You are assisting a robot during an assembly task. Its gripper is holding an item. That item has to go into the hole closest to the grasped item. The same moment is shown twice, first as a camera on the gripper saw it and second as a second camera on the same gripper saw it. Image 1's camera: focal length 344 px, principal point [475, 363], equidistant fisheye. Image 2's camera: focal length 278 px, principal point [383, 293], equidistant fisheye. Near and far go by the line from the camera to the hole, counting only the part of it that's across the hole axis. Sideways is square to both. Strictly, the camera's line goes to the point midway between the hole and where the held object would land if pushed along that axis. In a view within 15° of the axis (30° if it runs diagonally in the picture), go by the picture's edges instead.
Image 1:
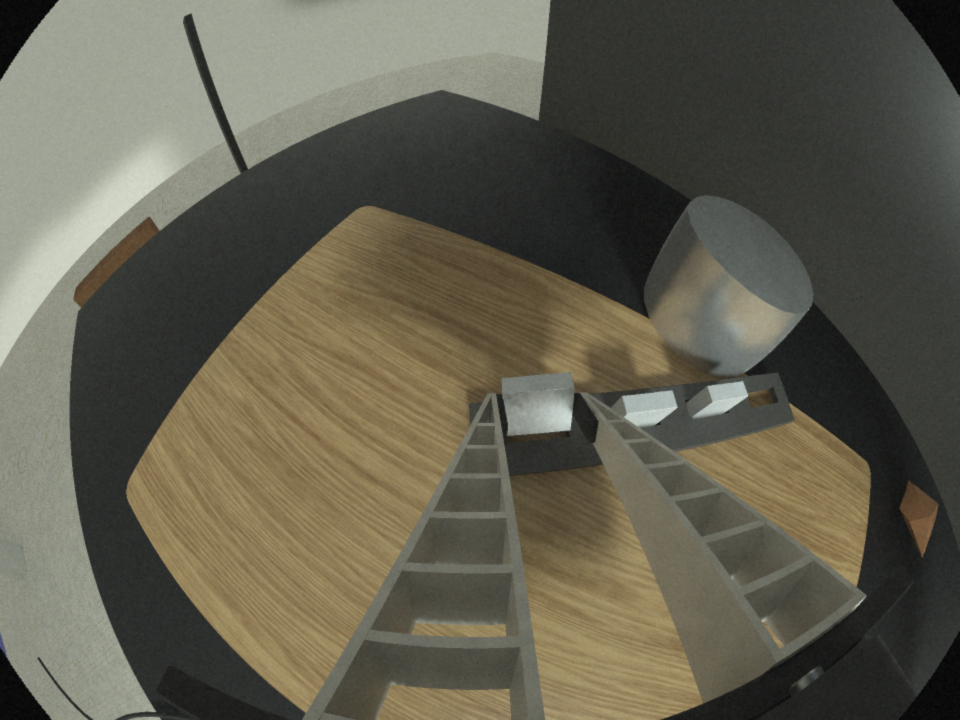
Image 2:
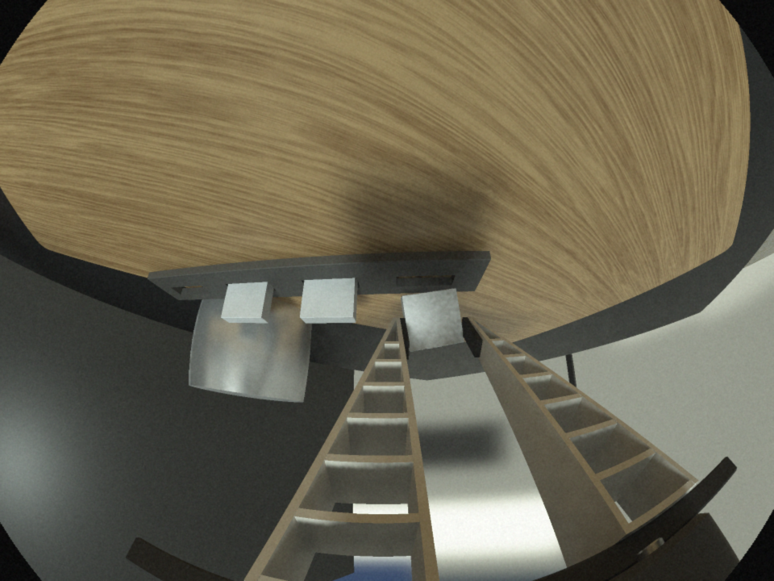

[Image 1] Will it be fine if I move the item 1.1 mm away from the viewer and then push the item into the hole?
Not yet. Swing the item's back end 16.6 degrees to the right and 12.1 degrees toward the viewer, pivoting on its leading end. Twist it 4.1 degrees anticlockwise, as seen from its back end. Then make that move, and push it straight in.
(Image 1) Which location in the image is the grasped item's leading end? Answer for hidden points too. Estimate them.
[538, 425]
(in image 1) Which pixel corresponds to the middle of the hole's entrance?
[537, 428]
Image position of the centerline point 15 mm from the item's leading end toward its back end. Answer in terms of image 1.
[537, 401]
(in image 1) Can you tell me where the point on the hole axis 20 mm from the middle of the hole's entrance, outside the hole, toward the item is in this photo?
[546, 411]
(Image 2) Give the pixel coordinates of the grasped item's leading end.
[427, 292]
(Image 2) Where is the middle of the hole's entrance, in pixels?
[425, 281]
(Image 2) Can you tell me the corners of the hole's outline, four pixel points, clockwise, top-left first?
[395, 276], [455, 275], [452, 285], [396, 286]
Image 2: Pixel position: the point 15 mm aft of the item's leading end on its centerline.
[432, 325]
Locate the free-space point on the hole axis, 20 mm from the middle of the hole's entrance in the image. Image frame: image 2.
[427, 321]
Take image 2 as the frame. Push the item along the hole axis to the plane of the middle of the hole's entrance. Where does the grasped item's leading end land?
[426, 280]
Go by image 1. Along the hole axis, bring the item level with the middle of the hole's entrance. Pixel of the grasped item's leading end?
[535, 430]
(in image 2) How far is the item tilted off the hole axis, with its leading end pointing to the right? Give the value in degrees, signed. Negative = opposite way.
-5.0
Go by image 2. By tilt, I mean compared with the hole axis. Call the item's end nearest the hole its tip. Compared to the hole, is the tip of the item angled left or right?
Left.
